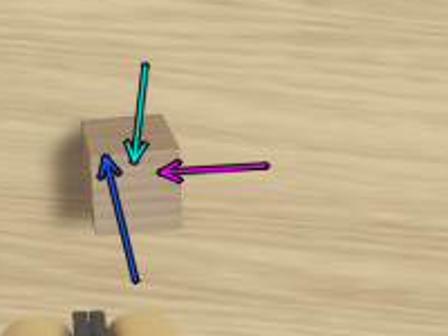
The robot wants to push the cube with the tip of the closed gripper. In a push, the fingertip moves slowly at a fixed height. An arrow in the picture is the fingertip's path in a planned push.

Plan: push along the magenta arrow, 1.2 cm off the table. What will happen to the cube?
It slides along with almost no turn.
